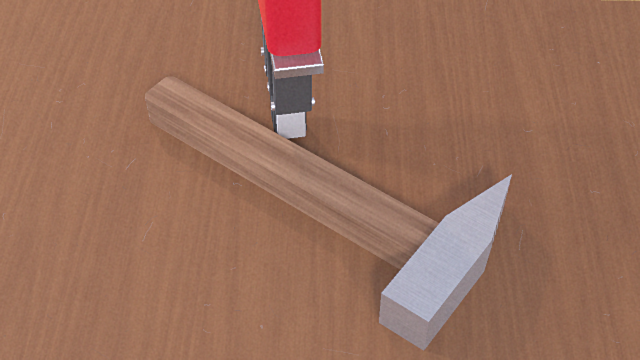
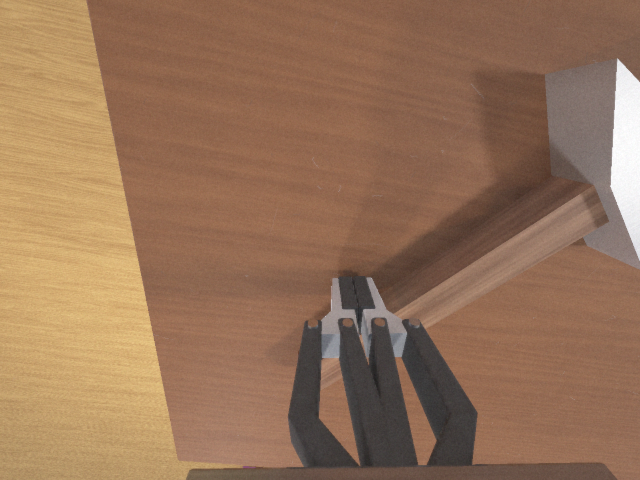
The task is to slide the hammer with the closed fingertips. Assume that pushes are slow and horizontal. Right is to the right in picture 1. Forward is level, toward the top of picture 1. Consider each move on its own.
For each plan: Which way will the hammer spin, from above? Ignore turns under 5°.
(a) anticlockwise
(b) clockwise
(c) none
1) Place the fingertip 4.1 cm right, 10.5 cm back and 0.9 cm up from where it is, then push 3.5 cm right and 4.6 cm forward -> b
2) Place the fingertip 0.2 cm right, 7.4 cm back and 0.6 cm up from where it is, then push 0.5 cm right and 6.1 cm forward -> b
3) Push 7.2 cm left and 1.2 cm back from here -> a
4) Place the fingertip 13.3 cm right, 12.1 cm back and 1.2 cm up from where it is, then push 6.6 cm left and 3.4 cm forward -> a
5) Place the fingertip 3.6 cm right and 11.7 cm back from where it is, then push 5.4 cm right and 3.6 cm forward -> b
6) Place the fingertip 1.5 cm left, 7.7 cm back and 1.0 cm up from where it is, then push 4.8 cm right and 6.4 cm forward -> b
